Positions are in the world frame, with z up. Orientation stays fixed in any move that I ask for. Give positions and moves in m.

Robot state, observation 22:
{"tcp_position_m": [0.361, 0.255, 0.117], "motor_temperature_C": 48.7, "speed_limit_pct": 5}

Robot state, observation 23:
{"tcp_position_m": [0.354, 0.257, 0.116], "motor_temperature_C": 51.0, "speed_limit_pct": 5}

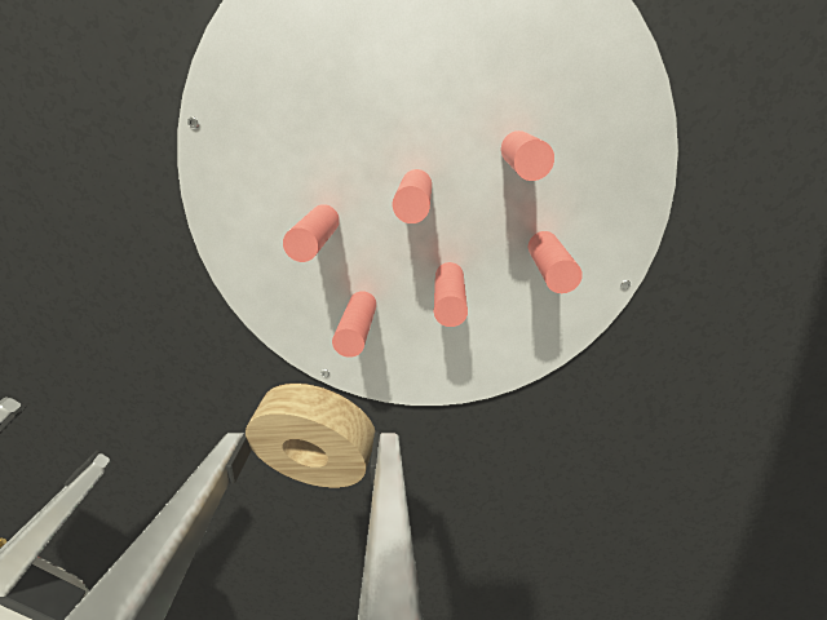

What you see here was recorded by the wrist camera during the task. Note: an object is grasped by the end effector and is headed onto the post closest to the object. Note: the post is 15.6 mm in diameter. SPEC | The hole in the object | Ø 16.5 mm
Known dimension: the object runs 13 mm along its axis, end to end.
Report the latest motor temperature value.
51.0 C
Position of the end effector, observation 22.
[0.361, 0.255, 0.117]
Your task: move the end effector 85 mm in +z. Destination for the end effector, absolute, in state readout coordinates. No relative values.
[0.354, 0.257, 0.201]
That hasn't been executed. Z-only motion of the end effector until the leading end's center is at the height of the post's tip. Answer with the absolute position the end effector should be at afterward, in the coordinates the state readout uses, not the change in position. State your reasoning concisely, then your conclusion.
Now at [0.354, 0.257, 0.116]
Move by [0.000, 0.000, -0.059]
x: 0.354 + 0.000 = 0.354
y: 0.257 + 0.000 = 0.257
z: 0.116 - 0.059 = 0.057
Final answer: [0.354, 0.257, 0.057]
